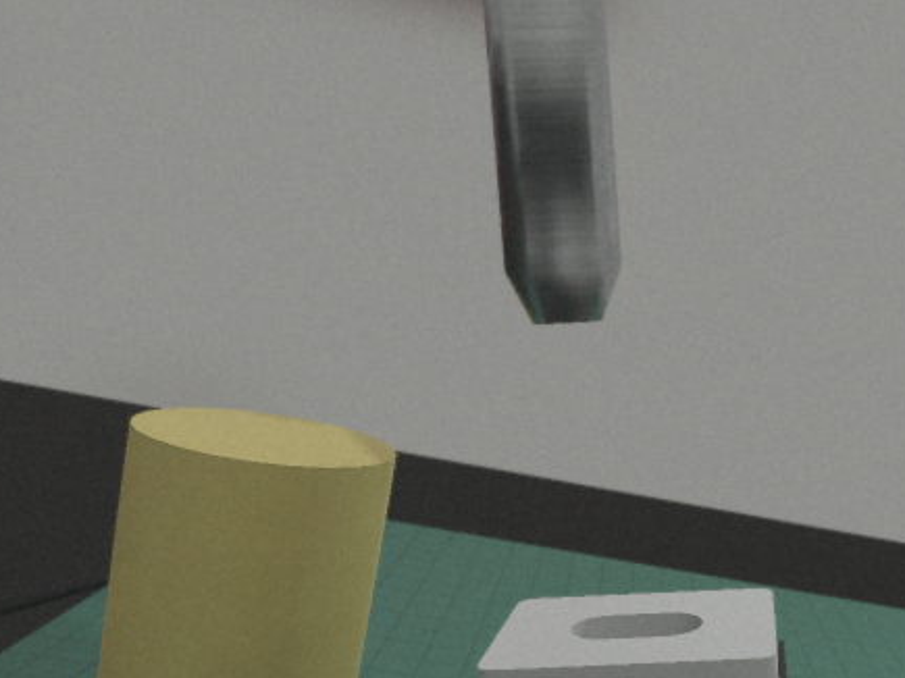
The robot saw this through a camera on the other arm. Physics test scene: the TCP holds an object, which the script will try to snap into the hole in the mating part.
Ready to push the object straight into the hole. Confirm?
Not yet. Twist the object 9.8 degrees clockwise, as seen from its back end. Move the object 4 mm to the right. Then push it straight in.
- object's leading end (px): (567, 322)
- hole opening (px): (636, 625)
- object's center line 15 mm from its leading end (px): (552, 116)
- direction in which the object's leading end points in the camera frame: [0.05, 0.99, 0.15]
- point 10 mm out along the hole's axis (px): (628, 501)
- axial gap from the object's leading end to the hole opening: 24 mm
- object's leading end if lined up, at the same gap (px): (616, 319)
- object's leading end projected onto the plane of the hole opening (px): (589, 630)
